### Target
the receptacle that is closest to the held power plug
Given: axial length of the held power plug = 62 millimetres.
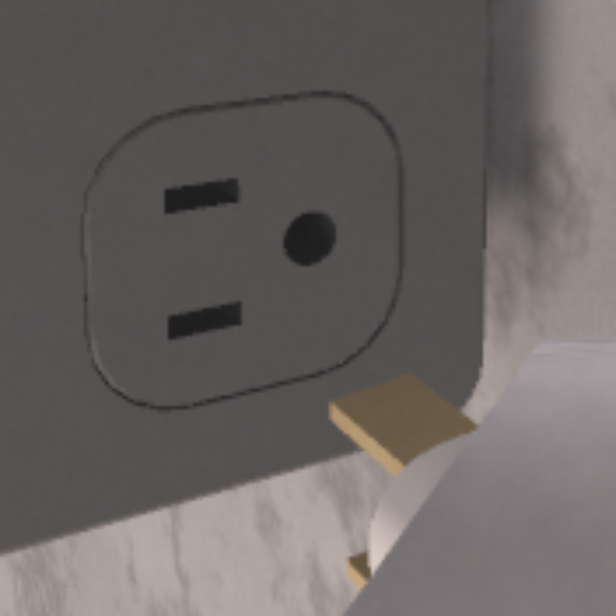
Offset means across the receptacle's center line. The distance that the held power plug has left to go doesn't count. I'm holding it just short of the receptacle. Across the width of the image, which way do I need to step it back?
To the right.

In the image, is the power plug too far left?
Yes

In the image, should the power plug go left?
No

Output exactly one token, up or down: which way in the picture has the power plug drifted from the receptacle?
down

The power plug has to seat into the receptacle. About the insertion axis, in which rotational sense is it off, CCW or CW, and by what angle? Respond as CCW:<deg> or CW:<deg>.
CCW:6
